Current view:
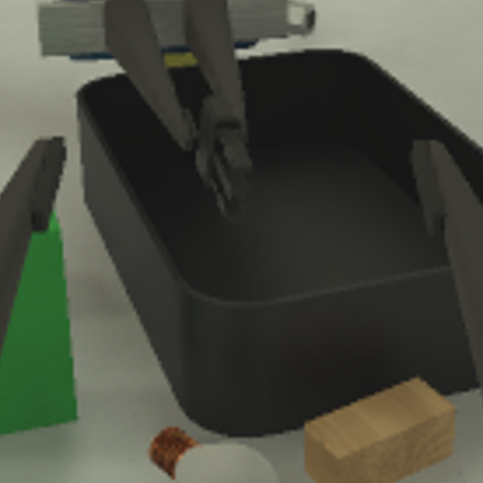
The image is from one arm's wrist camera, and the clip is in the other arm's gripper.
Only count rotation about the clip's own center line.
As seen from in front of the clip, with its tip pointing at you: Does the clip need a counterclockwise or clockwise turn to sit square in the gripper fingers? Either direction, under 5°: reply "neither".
counterclockwise
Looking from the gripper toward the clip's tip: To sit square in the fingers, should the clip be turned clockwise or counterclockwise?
clockwise
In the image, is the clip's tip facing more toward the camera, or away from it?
toward
